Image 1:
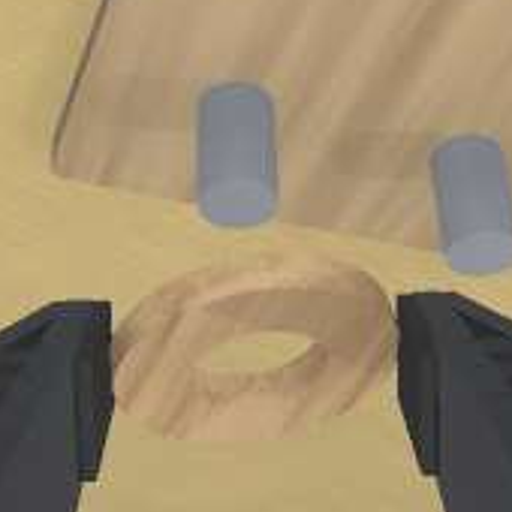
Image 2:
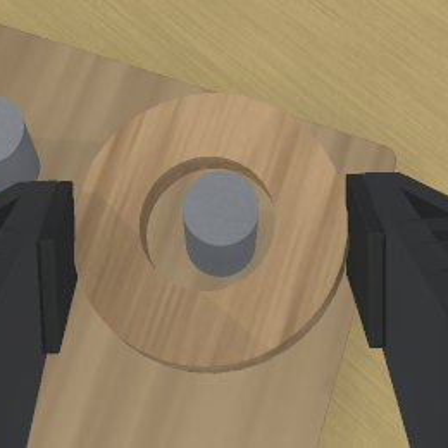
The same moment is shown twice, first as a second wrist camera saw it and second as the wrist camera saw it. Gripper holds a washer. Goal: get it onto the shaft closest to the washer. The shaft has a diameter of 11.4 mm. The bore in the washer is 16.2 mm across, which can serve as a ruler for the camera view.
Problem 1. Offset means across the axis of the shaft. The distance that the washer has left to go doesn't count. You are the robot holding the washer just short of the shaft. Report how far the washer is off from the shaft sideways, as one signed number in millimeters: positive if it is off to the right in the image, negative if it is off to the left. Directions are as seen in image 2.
-1.1 mm
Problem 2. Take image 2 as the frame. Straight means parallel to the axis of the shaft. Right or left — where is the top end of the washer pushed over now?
It is pushed over to the left.
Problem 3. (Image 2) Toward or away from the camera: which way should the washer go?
Away from the camera
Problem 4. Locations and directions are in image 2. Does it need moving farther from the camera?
Yes.
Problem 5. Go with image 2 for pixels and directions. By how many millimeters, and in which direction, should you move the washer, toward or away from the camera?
12.0 mm away from the camera
